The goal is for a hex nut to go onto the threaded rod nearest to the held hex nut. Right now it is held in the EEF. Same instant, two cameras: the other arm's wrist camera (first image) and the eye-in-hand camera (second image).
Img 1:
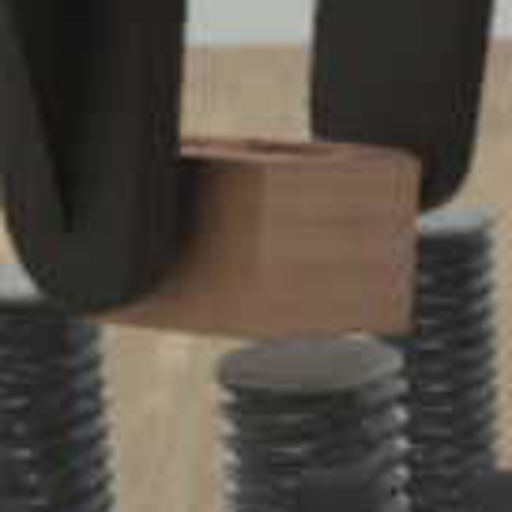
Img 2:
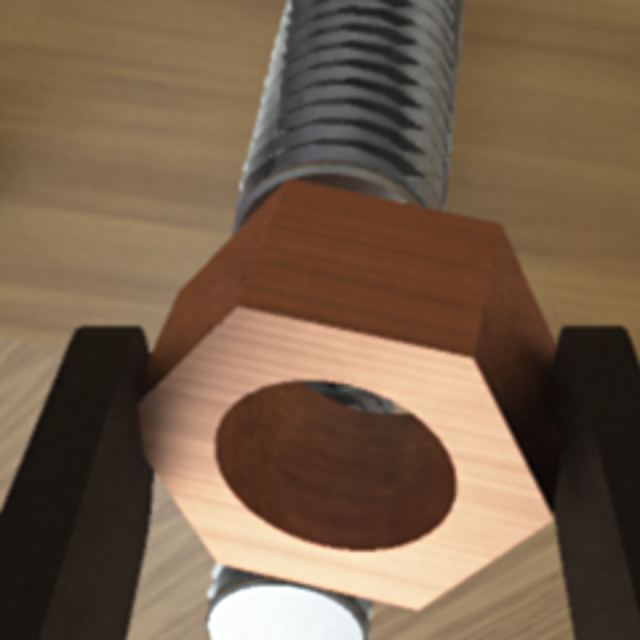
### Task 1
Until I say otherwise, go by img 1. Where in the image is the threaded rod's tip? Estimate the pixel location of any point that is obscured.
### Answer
(309, 356)

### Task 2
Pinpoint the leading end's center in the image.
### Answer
(241, 312)

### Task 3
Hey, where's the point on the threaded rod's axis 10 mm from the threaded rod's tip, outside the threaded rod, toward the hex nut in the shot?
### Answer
(306, 260)

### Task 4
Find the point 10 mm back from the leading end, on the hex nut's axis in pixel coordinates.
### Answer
(245, 215)

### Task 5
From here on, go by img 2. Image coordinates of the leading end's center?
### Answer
(373, 333)

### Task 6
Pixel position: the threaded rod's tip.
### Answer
(334, 251)

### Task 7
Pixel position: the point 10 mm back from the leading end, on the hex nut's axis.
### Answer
(351, 410)

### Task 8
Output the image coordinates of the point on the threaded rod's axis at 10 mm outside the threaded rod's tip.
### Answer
(322, 326)

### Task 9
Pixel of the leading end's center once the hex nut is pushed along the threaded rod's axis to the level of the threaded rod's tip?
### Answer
(378, 300)

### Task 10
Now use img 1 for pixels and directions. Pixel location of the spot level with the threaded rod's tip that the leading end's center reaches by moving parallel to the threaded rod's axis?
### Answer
(242, 355)

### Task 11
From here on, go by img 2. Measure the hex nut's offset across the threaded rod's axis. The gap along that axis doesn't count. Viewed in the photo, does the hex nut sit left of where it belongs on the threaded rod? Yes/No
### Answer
No

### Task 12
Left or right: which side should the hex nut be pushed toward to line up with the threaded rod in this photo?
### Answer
left

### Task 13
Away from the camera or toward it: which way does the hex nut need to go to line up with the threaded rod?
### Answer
toward

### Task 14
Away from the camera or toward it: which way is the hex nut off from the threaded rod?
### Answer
away

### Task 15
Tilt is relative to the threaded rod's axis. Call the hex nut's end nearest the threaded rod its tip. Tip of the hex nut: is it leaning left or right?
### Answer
Right.

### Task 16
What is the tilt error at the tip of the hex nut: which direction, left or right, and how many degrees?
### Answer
Right, 6°

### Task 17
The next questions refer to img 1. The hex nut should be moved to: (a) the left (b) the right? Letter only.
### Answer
b
